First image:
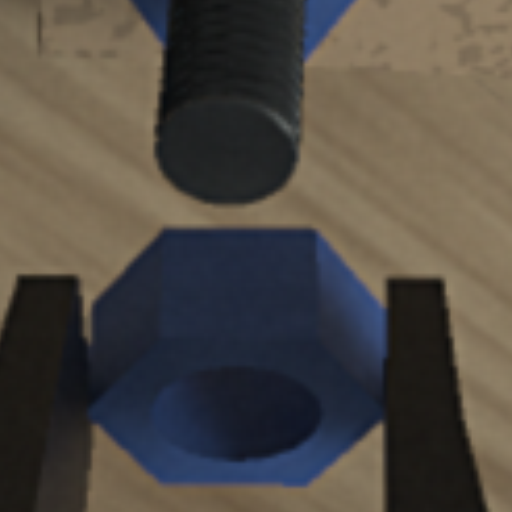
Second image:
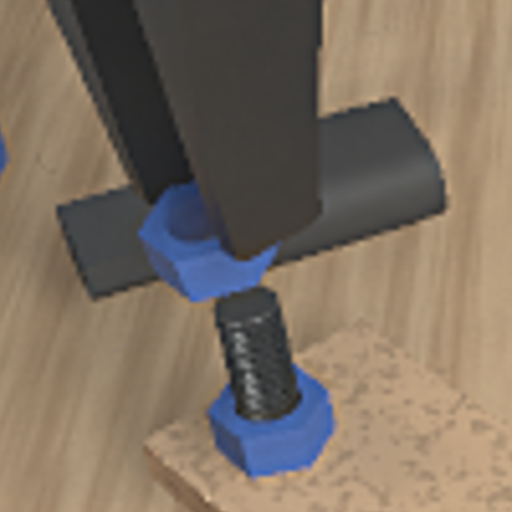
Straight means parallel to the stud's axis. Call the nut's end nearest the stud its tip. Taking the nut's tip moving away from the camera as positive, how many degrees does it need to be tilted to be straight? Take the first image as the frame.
9°
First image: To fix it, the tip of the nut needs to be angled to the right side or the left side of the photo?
It needs to be angled to the right side.
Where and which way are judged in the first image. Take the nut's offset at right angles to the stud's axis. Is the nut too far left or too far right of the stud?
right
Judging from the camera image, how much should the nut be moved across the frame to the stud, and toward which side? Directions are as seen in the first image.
1.1 mm toward the left
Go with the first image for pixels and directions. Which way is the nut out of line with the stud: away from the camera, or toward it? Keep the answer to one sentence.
It is out of line away from the camera.
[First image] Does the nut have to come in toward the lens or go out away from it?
in
